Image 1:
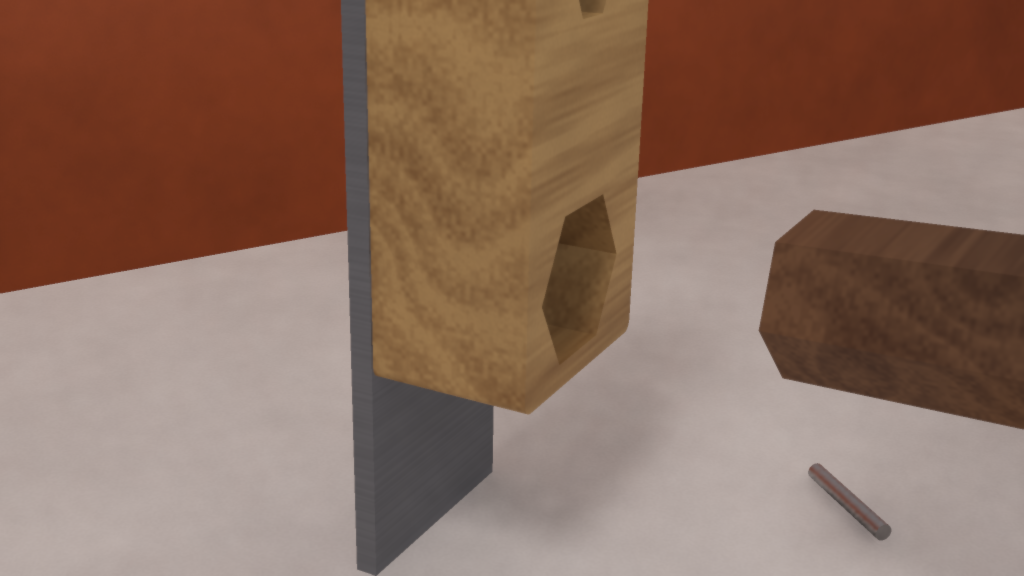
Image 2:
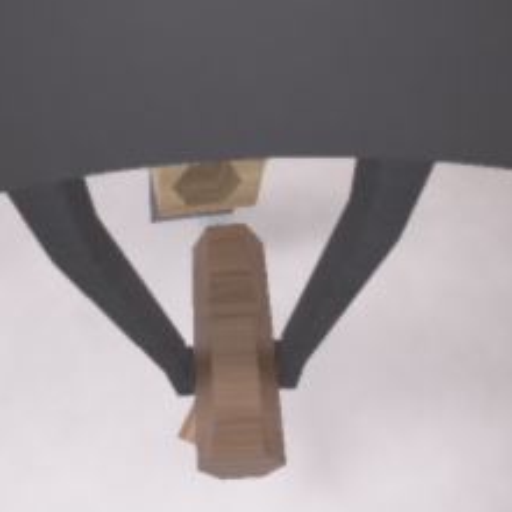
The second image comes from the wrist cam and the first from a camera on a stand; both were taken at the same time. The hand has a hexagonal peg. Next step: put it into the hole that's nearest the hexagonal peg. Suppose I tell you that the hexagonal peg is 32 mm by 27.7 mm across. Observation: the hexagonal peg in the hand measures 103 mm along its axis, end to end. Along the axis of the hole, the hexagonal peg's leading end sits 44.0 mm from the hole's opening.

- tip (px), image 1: (798, 293)
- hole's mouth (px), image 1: (581, 279)
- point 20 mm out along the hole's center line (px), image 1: (674, 297)
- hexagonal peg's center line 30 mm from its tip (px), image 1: (960, 320)
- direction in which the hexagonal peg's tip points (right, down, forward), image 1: [-0.79, -0.15, 0.60]
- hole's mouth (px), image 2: (207, 184)
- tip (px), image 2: (227, 245)
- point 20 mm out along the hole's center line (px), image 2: (215, 213)
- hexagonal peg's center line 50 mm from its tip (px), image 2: (233, 339)
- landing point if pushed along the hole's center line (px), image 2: (208, 176)
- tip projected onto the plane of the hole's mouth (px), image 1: (583, 253)
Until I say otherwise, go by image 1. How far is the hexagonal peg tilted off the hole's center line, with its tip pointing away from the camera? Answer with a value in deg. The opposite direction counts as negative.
11
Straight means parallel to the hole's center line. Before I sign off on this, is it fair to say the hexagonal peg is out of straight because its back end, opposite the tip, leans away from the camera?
No
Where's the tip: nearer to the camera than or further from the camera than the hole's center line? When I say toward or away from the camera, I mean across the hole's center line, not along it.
nearer
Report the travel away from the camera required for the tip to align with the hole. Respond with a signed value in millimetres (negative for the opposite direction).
1.7
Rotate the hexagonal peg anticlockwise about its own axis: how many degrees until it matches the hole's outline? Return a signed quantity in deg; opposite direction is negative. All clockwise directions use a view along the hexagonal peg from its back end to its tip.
-8
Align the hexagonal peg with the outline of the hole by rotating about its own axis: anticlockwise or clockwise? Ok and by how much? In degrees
clockwise, 8°
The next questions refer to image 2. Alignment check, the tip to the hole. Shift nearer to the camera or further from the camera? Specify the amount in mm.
further, 5.2 mm
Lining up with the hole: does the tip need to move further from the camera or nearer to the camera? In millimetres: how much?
further, 5.2 mm
